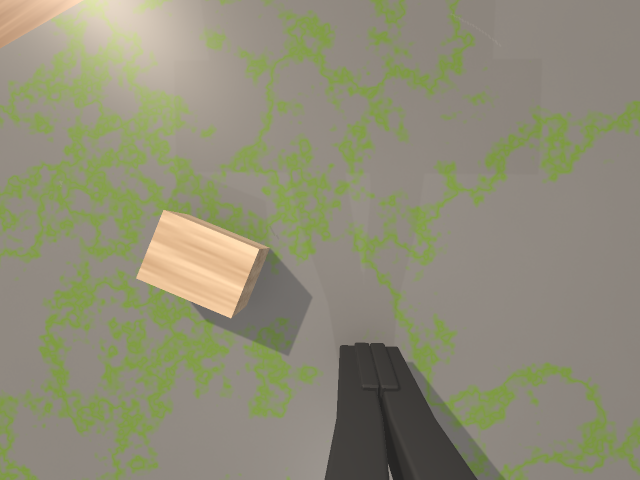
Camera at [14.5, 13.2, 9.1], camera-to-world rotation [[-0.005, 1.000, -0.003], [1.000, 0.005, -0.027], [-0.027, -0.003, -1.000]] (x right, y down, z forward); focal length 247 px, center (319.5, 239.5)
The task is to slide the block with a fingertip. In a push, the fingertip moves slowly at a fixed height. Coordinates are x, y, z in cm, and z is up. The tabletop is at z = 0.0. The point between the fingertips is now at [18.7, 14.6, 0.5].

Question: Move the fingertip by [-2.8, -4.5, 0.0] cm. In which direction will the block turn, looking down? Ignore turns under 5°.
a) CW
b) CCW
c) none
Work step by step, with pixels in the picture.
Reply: The push goes from [368, 362] to [240, 281].
In the picture, it goes mostly left.
The center of mass is at [208, 261].
The push's line passes through the center of mass.
Pushing left, through the center of mass, slides it with almost no turn.
Answer: c

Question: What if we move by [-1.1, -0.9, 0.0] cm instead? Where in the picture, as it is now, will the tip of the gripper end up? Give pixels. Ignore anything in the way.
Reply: [343, 330]
